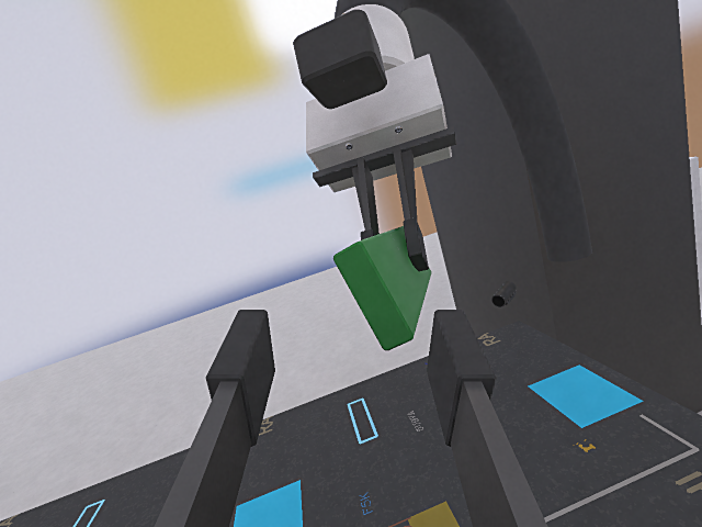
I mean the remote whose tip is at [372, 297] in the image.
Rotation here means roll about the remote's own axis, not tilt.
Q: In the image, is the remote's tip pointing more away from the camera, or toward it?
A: toward

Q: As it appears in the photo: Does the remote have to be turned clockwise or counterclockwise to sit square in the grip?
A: clockwise
